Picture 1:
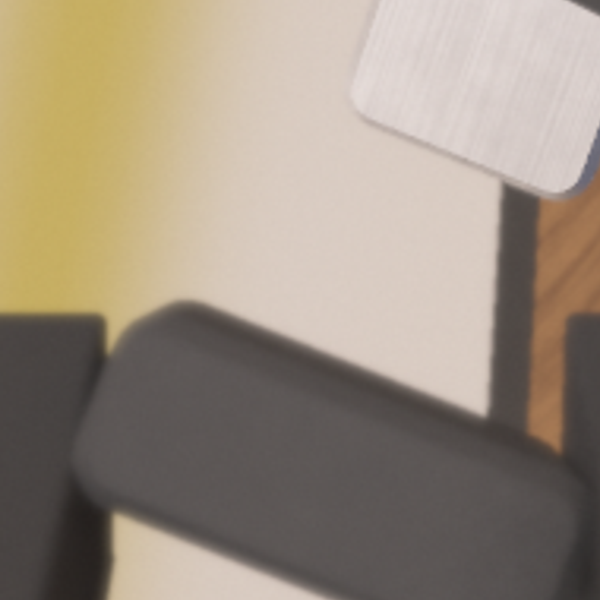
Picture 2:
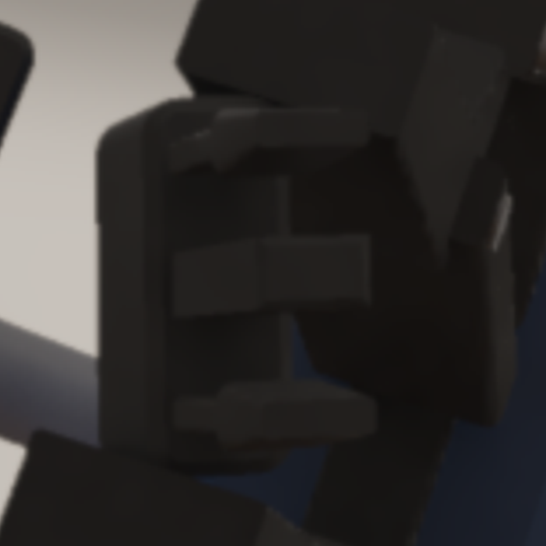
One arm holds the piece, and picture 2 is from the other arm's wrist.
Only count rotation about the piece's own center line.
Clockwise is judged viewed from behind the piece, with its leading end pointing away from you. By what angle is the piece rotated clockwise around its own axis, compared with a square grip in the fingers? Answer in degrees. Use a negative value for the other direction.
+21.8

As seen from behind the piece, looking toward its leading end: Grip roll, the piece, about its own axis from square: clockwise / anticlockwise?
Clockwise
